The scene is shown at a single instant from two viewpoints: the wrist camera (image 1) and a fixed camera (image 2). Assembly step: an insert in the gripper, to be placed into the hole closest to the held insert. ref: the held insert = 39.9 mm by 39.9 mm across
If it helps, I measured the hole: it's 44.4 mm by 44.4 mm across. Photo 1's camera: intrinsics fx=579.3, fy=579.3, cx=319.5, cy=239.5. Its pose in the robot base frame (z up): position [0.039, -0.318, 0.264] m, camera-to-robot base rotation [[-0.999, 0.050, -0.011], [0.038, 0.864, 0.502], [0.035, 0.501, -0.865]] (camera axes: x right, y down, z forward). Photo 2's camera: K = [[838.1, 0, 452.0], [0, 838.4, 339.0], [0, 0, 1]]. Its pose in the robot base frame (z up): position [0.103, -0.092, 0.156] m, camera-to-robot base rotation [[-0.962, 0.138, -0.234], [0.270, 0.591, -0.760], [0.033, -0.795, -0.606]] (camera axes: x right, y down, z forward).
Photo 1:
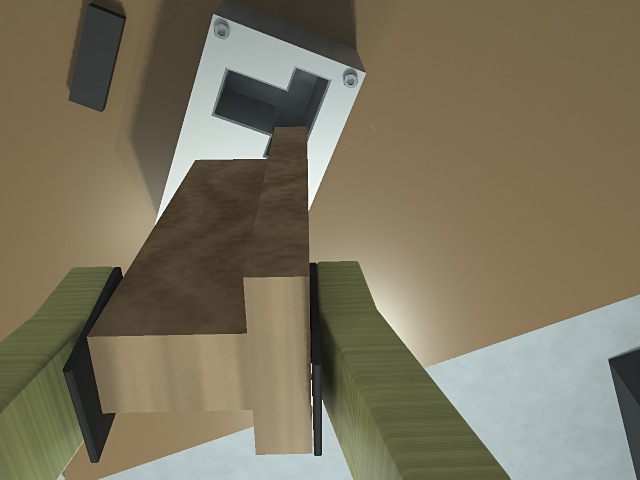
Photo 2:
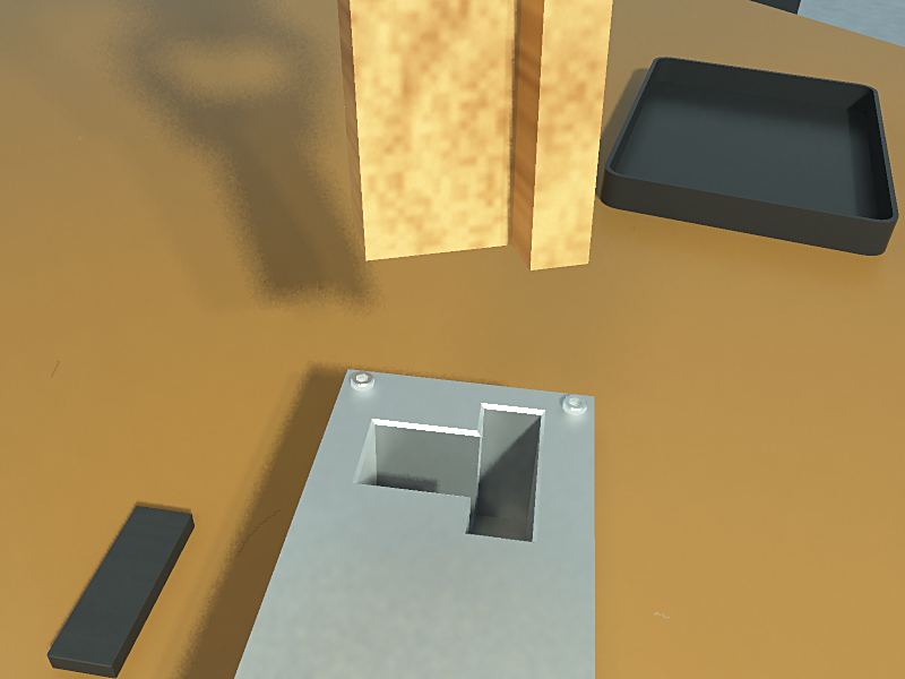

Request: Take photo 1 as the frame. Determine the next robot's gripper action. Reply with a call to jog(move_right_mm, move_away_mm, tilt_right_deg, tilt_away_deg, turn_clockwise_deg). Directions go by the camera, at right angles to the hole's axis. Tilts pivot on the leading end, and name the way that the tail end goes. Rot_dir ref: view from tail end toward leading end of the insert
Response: jog(1.2, -5.3, 2, 6, 21)
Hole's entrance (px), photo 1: (266, 109)
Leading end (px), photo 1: (252, 182)
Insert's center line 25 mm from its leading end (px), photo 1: (246, 206)
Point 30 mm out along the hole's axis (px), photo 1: (263, 131)
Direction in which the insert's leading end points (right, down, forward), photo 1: [-0.02, -0.41, 0.91]
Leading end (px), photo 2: (457, 231)
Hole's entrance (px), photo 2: (451, 460)
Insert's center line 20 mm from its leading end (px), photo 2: (458, 133)
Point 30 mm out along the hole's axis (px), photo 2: (455, 369)
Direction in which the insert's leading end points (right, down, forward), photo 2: [0.00, 0.85, 0.53]
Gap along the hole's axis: 70 mm
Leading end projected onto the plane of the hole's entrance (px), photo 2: (447, 475)
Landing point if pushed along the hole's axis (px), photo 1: (262, 119)
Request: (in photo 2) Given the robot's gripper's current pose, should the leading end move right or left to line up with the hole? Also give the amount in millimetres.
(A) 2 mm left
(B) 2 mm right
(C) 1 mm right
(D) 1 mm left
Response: C
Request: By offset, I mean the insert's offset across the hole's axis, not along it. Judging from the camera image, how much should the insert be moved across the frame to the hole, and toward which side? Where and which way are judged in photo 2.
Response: 1 mm toward the right
